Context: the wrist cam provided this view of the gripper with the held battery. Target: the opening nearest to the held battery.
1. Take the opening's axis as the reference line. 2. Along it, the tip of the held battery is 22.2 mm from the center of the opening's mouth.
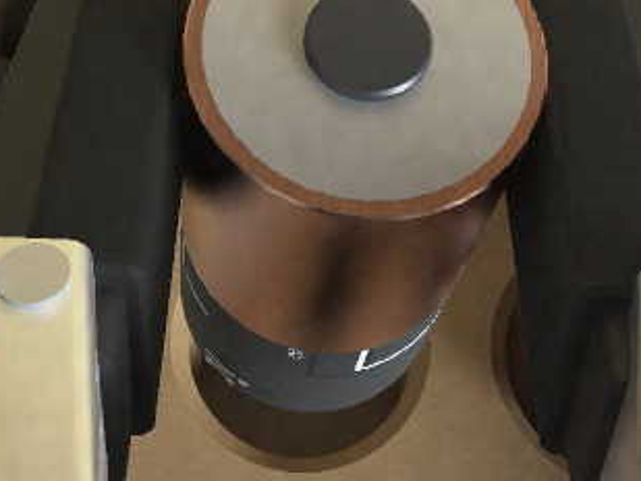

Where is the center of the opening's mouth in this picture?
(300, 337)

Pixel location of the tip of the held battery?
(307, 283)

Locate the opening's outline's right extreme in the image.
(413, 350)

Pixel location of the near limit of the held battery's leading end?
(294, 411)

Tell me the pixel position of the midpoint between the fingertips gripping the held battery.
(347, 35)

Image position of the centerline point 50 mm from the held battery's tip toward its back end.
(366, 46)

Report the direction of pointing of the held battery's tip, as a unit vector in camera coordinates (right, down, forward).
[-0.05, 0.53, 0.85]

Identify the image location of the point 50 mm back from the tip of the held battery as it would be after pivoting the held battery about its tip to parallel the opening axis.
(331, 42)

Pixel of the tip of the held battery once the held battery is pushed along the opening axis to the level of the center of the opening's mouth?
(300, 349)

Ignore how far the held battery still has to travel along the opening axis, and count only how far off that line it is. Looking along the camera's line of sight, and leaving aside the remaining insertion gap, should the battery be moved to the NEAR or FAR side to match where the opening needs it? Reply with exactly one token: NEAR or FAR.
FAR

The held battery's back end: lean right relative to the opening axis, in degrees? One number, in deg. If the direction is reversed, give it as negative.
3
